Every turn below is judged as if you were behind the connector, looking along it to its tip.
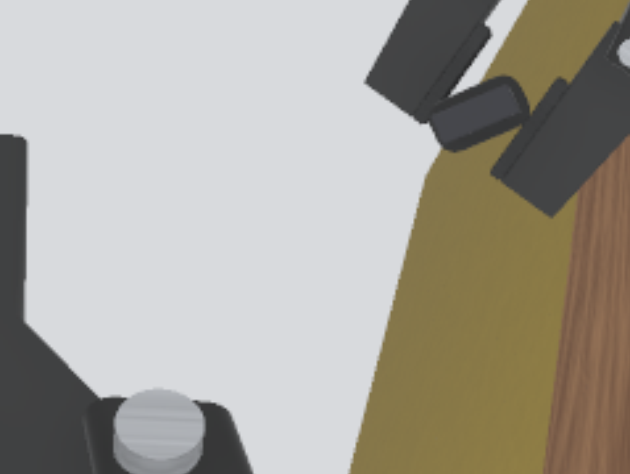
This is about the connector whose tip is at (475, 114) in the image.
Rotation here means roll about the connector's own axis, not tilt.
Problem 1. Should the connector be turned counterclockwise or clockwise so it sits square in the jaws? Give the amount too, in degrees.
31° clockwise

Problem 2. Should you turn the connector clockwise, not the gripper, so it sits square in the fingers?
Yes
